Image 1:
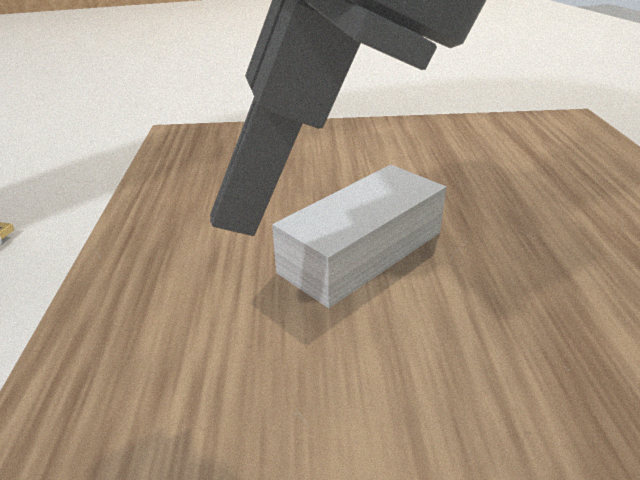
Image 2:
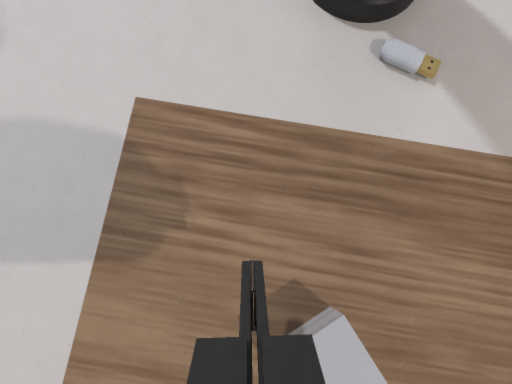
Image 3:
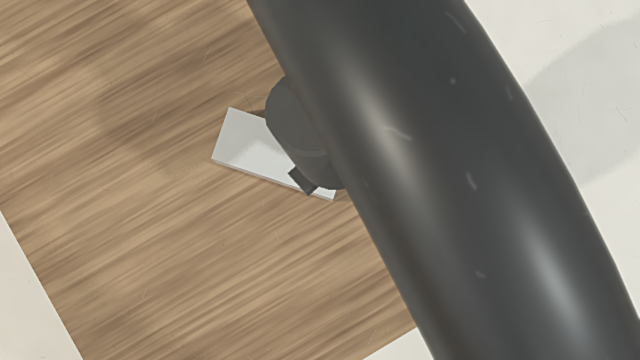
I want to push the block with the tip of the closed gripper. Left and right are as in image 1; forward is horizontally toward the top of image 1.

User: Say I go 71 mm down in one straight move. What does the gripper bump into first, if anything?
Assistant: The table
